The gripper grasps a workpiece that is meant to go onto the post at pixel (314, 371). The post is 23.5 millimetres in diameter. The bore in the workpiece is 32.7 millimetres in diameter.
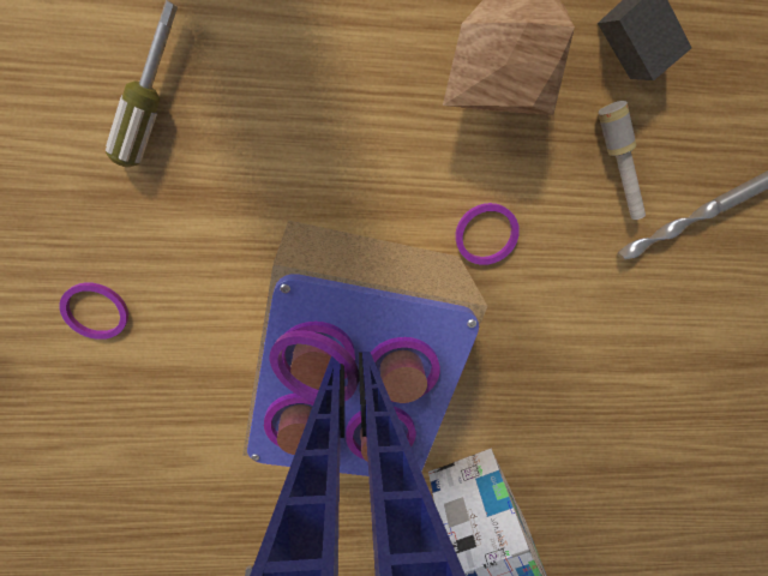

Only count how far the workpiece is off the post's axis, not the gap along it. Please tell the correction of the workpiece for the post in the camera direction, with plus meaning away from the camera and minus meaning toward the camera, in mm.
+18.7 mm
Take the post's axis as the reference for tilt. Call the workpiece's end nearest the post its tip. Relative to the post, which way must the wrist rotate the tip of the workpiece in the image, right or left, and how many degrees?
Left, 18.9 degrees
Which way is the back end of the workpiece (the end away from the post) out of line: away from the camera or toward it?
Away from the camera
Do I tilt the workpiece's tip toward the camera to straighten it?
No.
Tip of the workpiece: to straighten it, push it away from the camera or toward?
Away
